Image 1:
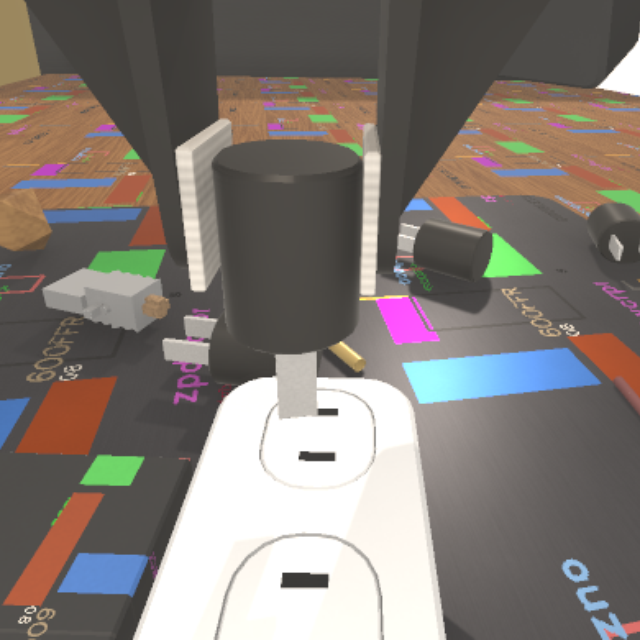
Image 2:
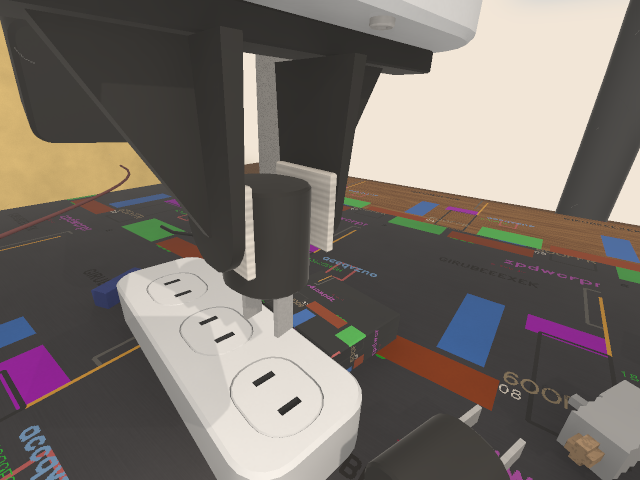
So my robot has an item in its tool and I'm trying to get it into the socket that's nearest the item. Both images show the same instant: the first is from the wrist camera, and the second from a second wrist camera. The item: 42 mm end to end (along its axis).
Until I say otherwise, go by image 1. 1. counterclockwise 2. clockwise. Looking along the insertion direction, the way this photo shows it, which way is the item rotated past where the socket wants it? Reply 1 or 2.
1
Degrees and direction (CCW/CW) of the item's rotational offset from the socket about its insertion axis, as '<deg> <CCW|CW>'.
10 CCW
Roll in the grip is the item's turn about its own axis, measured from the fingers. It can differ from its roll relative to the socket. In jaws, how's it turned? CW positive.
-10°
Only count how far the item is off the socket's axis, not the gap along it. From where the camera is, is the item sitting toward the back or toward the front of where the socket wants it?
front
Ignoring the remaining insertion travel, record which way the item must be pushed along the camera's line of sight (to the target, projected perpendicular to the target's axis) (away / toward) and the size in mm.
Away, 8.4 mm
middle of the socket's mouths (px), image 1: (319, 433)
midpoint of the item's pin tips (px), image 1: (295, 391)
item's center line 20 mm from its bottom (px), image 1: (292, 291)
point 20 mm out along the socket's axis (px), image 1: (319, 351)
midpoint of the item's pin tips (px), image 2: (267, 323)
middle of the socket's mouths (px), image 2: (276, 391)
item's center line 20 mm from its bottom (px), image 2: (265, 263)
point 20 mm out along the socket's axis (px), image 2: (275, 337)
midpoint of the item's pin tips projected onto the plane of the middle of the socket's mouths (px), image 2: (269, 368)
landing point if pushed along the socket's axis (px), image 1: (297, 465)
